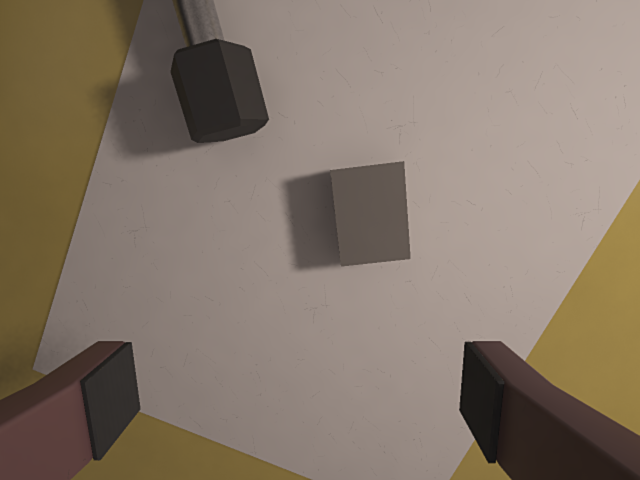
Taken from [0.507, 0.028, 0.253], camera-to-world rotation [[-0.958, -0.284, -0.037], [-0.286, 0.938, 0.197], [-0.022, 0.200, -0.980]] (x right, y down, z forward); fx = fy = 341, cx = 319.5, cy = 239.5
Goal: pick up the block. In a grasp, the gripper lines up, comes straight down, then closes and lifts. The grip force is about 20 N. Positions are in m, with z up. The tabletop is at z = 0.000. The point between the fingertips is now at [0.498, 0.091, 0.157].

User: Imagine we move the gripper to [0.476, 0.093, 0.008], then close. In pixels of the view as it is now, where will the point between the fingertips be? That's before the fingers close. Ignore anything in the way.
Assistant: [341, 268]

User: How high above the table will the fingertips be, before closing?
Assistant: 0.008 m

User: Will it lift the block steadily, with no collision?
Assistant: No

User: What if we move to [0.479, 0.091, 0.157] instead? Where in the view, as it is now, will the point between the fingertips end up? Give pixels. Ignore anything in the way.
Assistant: [354, 391]

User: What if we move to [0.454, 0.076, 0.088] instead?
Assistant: [400, 294]

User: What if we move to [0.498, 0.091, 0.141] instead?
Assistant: [301, 349]

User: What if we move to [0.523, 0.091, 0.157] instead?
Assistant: [221, 354]
